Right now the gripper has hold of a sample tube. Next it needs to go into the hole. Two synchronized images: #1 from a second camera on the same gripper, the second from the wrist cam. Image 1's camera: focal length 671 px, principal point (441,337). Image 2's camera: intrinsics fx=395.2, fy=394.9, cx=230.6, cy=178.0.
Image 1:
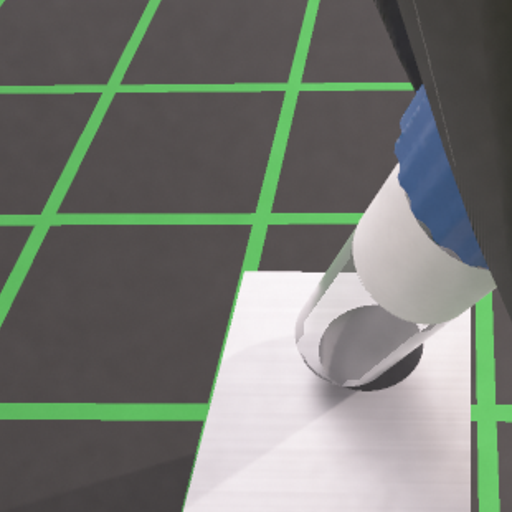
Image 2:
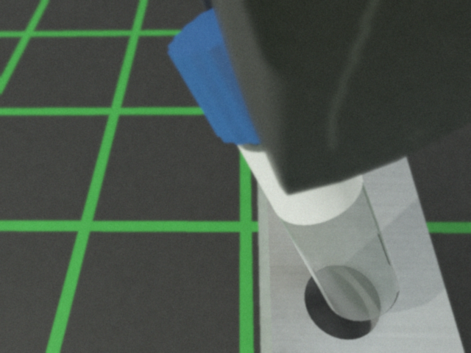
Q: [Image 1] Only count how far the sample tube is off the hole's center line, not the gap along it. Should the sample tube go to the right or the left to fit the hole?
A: It should go to the right.
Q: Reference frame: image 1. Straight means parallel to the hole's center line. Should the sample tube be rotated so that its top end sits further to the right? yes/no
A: no
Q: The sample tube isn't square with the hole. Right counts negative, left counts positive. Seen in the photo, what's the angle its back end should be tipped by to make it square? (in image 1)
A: 20°
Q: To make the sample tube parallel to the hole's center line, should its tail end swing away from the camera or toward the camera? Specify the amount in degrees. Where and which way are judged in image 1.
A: Away, 22 degrees
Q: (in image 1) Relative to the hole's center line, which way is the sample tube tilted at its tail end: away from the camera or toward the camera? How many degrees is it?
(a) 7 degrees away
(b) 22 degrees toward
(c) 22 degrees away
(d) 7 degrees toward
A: b
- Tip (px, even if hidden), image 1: (344,338)
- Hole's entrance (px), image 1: (371,346)
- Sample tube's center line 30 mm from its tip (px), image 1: (437,240)
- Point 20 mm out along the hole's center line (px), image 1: (351,241)
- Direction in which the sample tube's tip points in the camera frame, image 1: [-0.40, 0.29, 0.87]
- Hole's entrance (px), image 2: (342,300)
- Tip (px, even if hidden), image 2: (362,289)
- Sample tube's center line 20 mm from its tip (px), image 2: (328,216)
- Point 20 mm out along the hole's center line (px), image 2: (371,254)
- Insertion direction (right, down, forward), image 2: [0.02, 0.58, 0.82]
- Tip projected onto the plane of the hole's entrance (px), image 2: (358,295)
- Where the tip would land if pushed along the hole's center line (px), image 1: (347,351)
